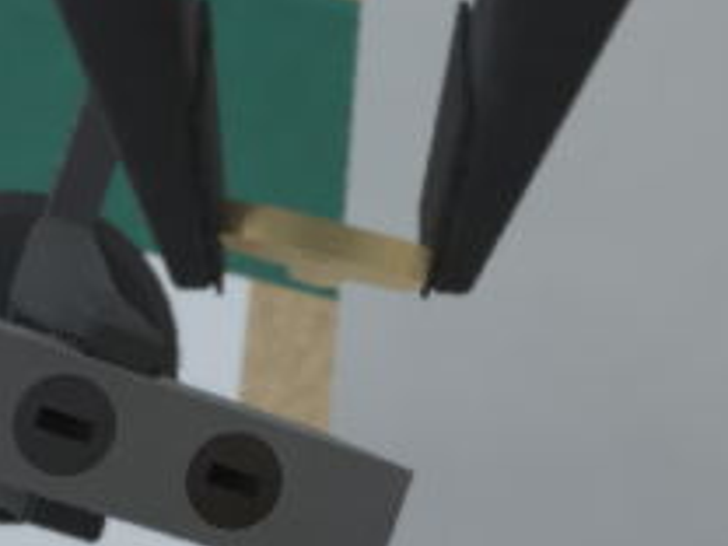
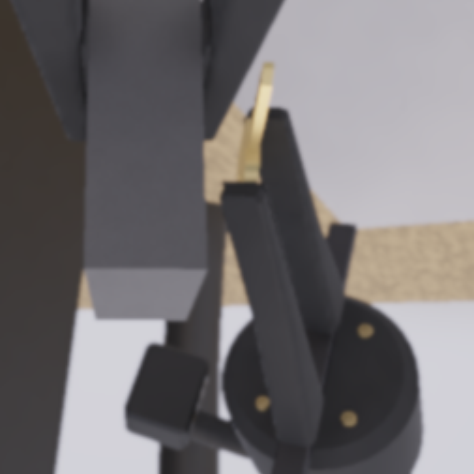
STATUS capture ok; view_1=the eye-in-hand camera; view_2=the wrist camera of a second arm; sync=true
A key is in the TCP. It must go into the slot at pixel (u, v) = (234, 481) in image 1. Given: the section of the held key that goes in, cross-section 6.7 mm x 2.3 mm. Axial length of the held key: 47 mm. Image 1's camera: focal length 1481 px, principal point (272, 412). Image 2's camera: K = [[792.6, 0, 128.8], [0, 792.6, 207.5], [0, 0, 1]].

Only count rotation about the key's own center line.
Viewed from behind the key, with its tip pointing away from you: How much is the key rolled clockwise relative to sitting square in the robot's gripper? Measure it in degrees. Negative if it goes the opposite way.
12.8

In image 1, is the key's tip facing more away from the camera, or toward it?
Away

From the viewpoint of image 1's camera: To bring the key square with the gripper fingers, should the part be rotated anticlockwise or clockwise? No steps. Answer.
Anticlockwise

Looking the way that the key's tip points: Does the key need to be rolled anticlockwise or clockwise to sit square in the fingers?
Anticlockwise

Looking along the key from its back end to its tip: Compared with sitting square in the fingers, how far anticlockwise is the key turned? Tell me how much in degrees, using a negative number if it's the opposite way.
-12.8
